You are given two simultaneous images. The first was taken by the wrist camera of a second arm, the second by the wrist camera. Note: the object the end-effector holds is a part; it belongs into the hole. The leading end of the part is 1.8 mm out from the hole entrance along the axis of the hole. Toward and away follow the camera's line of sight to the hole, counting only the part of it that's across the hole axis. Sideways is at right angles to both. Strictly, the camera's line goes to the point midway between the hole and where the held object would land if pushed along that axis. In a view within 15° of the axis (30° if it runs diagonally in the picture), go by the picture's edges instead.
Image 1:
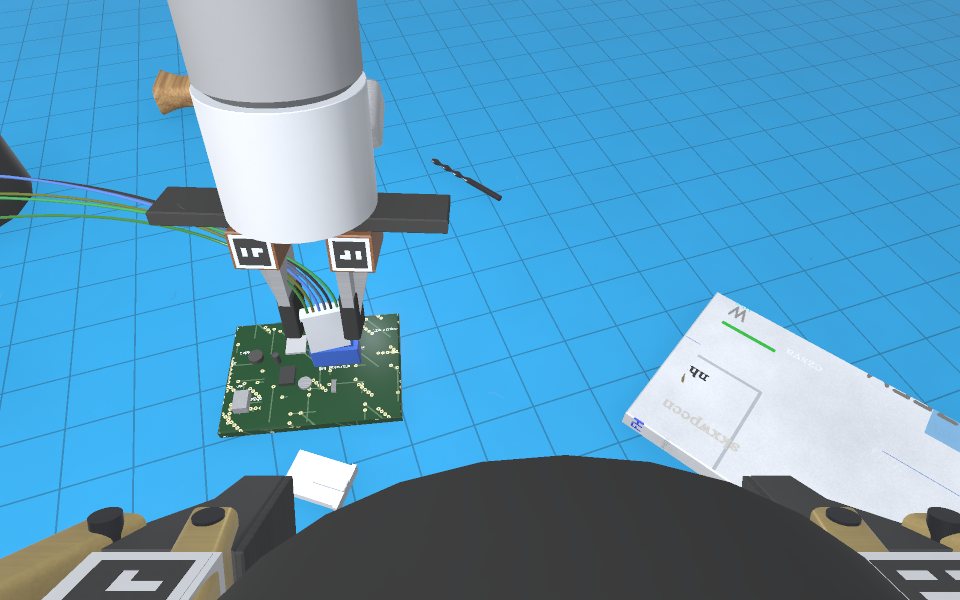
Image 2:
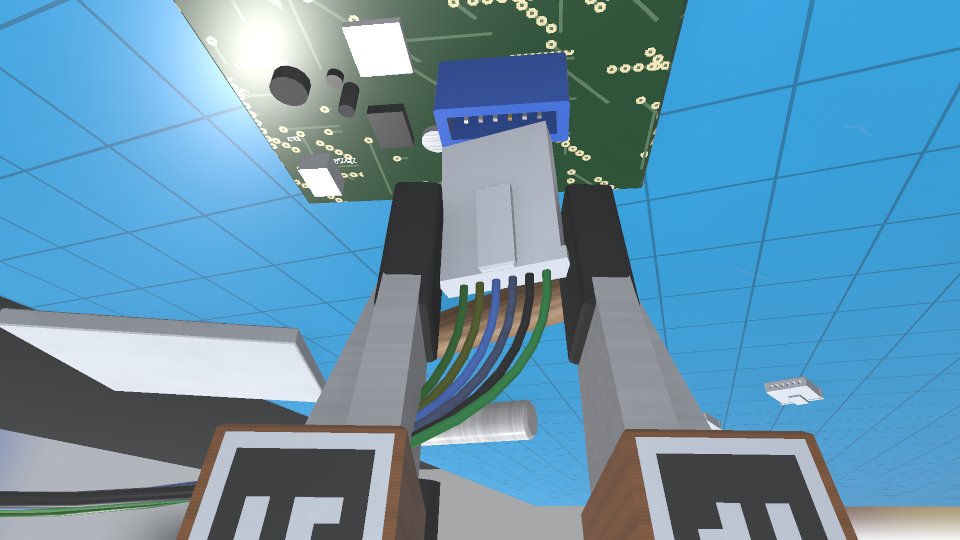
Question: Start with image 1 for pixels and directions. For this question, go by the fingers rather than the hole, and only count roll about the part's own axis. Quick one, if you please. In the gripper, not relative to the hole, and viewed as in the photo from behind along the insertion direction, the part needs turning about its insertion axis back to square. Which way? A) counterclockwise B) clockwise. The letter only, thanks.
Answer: B
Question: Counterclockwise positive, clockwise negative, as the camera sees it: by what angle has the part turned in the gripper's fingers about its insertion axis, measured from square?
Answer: 19°
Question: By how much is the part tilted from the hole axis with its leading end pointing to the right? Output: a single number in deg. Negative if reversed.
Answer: -3
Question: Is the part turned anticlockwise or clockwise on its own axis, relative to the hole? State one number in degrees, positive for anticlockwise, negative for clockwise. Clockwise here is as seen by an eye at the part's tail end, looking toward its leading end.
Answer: 12
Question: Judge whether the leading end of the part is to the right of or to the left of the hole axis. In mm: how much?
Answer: 2 mm left
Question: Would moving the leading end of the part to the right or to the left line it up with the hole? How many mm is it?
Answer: 2 mm right
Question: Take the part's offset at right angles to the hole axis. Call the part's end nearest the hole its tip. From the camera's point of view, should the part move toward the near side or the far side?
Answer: Toward the far side.
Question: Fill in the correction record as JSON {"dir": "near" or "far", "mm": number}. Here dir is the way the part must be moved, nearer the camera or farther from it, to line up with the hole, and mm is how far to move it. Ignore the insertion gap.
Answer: {"dir": "far", "mm": 2}
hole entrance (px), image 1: (333, 343)
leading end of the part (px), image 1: (330, 345)
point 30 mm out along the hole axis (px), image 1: (320, 303)
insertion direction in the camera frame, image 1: [-0.01, 0.62, 0.78]
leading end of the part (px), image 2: (496, 143)
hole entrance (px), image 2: (502, 126)
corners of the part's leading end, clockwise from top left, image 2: (442, 146), (545, 119), (551, 139), (452, 164)
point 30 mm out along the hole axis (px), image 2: (500, 283)
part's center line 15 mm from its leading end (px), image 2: (500, 214)
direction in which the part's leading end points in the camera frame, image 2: [-0.03, -0.87, 0.50]
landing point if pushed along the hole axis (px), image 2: (496, 135)
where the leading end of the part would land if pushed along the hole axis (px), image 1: (331, 347)
